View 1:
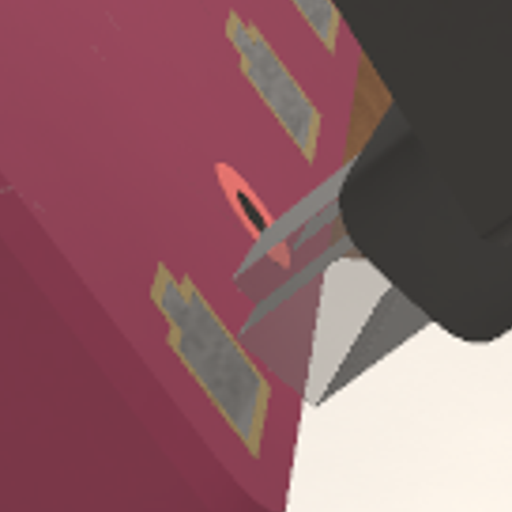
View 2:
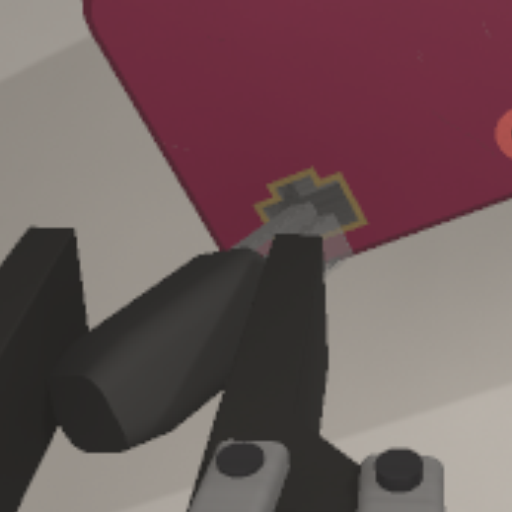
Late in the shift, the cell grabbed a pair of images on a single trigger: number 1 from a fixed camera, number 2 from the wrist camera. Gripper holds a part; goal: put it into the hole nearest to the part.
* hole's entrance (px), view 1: (219, 365)
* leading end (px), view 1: (309, 316)
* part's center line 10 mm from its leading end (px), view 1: (402, 245)
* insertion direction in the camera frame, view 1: [-0.80, 0.54, 0.28]
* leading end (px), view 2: (318, 237)
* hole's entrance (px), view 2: (310, 214)
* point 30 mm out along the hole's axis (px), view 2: (275, 335)
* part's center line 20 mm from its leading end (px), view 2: (219, 312)
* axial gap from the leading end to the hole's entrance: 6 mm
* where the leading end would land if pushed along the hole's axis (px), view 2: (324, 215)
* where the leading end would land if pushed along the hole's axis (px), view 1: (231, 369)
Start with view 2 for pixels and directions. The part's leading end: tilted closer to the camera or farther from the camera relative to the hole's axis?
closer
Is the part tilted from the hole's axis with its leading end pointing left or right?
right
